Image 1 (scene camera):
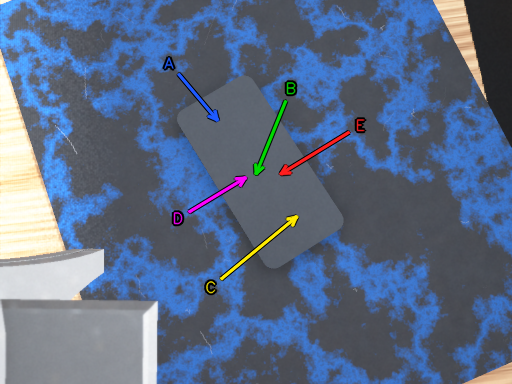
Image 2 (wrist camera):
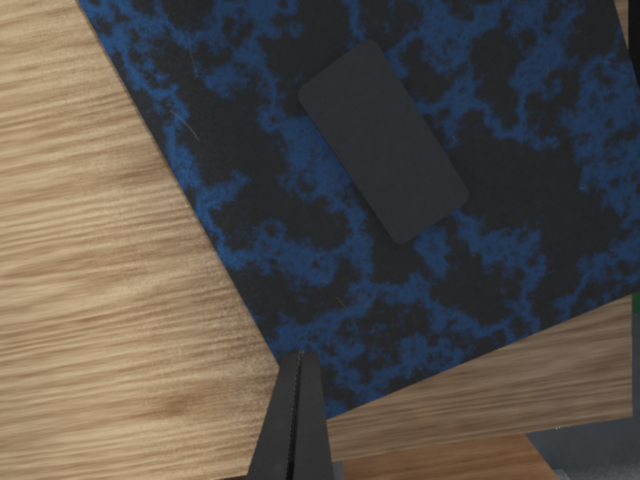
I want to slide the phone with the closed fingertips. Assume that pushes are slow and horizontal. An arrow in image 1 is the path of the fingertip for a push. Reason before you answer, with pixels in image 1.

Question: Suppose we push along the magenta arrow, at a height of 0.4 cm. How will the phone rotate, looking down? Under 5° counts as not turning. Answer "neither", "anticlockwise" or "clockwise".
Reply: Center of mass: [258, 169]
Path: [189, 211] to [245, 178]
The line of the push goes through the center of mass.
That leaves almost no lever to turn it.
Answer: neither
